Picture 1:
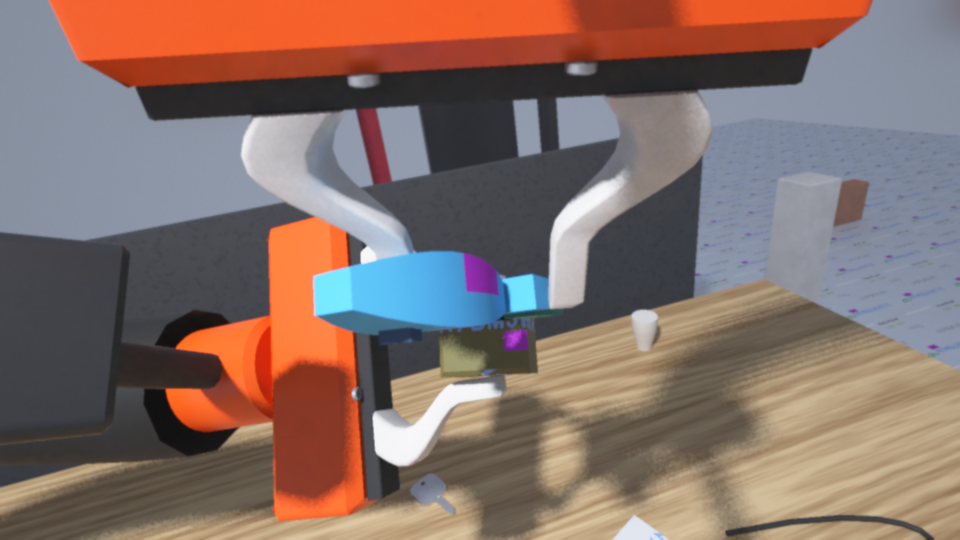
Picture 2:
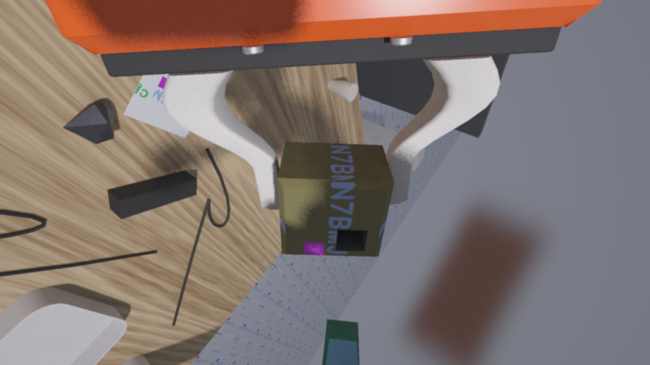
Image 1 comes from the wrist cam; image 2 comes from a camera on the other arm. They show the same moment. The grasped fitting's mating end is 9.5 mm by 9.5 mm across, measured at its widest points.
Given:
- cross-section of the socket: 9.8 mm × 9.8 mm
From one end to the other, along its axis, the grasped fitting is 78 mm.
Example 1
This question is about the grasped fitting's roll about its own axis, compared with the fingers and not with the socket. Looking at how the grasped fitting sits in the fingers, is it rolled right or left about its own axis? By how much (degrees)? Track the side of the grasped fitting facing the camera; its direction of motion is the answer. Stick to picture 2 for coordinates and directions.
2.6 degrees left
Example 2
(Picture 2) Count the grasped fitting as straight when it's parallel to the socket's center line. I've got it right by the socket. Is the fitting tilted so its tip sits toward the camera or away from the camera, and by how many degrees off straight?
Tip away from the camera, 21.2°
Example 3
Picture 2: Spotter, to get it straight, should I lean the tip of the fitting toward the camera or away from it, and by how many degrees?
Toward the camera, 21.2°
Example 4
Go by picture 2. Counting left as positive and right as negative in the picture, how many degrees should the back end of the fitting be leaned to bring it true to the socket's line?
-3.1°
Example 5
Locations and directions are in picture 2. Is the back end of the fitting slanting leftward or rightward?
It slants leftward.
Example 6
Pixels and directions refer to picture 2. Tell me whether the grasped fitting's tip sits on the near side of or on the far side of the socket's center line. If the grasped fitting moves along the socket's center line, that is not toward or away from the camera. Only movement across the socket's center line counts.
far side
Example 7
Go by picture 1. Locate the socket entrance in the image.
(498, 306)
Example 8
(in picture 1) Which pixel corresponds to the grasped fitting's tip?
(547, 300)
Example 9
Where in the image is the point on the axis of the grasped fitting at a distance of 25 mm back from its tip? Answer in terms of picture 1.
(504, 298)
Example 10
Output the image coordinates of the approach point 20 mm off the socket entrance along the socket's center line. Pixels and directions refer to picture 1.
(485, 297)
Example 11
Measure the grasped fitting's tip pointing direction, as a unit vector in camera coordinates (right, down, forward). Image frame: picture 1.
[0.56, 0.07, 0.82]
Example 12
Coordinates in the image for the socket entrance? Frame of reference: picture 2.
(351, 240)
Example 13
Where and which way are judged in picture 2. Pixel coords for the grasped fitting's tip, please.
(341, 333)
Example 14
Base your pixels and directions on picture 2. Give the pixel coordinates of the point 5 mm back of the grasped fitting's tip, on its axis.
(341, 345)
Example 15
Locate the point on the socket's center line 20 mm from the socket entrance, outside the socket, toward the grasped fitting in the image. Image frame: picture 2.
(356, 293)
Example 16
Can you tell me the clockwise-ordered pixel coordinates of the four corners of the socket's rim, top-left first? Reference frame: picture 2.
(337, 229), (368, 230), (364, 251), (335, 250)
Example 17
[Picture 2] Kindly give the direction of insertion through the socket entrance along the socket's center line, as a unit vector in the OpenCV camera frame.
[0.00, -0.58, 0.82]
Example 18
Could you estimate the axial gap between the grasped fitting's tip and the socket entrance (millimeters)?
20.6
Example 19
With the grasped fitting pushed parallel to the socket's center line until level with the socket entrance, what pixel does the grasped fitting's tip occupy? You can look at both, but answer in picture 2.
(338, 277)
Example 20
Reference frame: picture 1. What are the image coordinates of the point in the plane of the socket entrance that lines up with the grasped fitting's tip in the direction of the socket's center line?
(553, 310)
